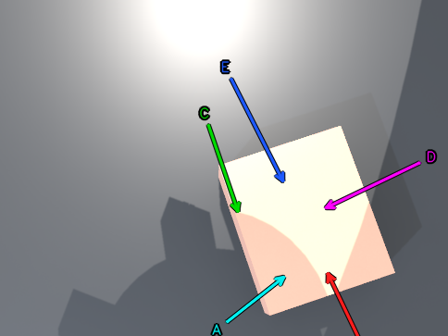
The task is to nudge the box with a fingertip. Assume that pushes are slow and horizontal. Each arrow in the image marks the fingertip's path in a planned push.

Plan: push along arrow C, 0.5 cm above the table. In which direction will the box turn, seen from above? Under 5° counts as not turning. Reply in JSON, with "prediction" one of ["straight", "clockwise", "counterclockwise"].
{"prediction": "counterclockwise"}
